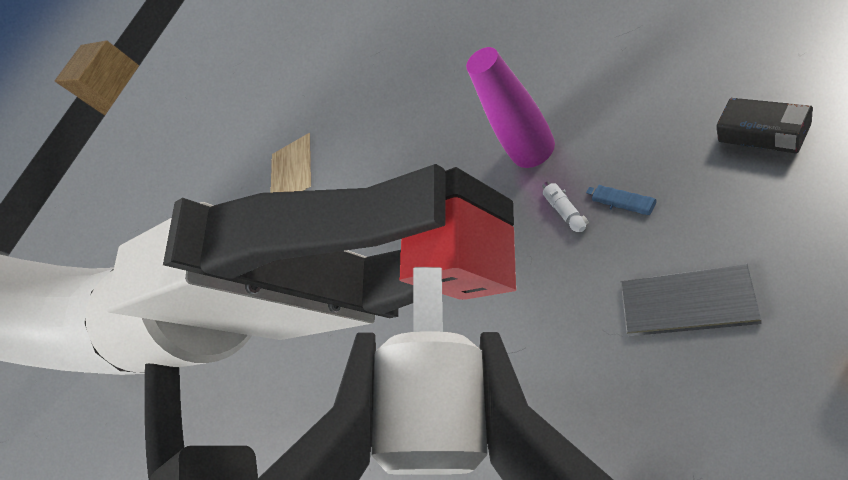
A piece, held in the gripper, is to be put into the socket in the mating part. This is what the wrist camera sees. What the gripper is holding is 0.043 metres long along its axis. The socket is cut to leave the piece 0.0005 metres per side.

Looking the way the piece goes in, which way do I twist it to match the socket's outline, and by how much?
Counterclockwise, 42.0°
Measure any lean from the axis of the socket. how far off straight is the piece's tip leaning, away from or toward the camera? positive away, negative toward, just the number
+6.3°
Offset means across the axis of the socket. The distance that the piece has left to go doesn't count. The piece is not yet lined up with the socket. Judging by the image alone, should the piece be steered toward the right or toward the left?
Toward the right
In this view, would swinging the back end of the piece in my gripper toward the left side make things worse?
No
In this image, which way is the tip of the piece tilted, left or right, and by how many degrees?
Left, 2.0 degrees
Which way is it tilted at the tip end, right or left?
left
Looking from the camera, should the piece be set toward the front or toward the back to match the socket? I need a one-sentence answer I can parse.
It should be set toward the back.
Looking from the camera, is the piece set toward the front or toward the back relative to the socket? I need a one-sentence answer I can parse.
It is set toward the front.
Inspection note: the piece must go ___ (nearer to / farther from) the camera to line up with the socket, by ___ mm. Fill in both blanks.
Farther from, 10.2 mm
